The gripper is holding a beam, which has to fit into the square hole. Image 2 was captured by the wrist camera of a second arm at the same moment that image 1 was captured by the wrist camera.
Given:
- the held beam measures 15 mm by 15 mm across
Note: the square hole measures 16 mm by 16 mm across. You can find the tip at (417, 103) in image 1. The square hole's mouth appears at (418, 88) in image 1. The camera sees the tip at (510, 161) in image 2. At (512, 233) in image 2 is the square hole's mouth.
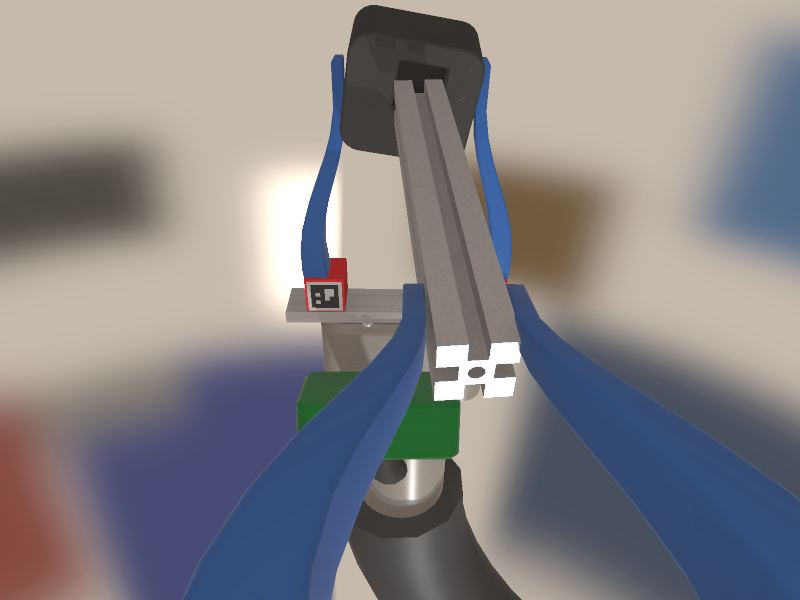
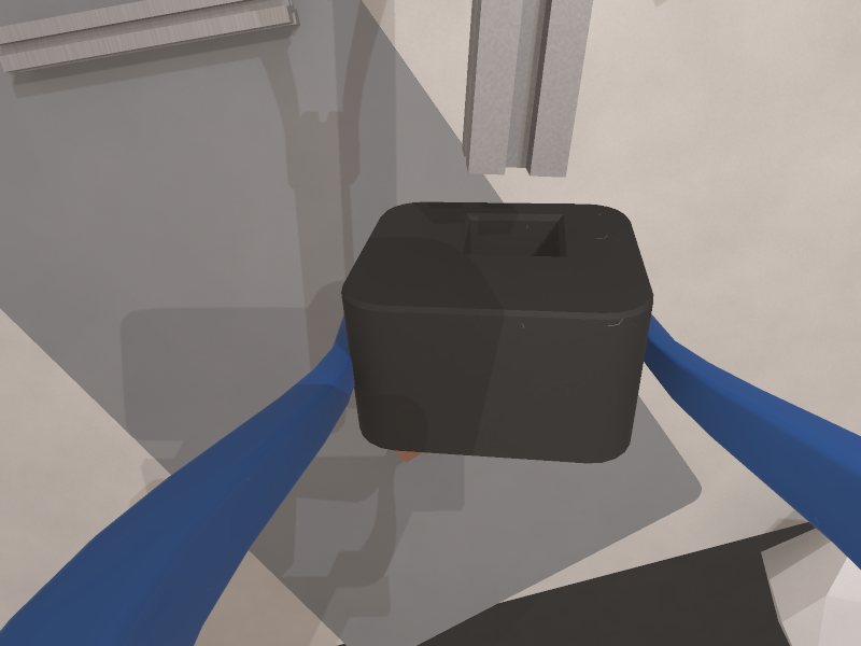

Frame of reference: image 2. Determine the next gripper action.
Tilt the beam's back end 5° to the left and 2° nearer to the camera, pivoting on its tip. Twist it 10° clockwise, as seen from its back end. Shift the beam 0.0006 m to the right and 0.0006 m nearer to the camera. Then guide it straight in.

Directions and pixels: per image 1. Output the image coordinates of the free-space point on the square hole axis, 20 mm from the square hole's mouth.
(419, 116)

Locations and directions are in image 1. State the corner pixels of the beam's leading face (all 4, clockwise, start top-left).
(394, 80), (442, 79), (440, 124), (394, 126)

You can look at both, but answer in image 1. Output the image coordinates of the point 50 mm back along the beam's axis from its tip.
(435, 186)

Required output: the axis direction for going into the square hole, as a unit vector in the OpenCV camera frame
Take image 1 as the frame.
[0.01, -0.70, 0.71]

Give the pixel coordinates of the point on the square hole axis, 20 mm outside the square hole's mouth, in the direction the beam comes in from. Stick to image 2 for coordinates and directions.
(515, 113)

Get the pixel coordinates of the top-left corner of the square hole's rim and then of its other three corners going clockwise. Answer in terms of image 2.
(470, 215), (558, 216), (560, 254), (461, 251)

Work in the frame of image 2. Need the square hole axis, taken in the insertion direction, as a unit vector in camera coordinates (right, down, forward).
[0.04, 0.85, 0.53]

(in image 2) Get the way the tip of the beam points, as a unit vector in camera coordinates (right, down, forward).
[-0.05, 0.86, 0.51]

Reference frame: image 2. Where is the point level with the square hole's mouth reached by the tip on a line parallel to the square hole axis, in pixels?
(509, 231)

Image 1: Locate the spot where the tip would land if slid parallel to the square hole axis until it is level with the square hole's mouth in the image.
(417, 86)

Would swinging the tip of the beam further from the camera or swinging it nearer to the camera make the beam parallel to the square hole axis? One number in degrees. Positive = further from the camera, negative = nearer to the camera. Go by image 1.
-1
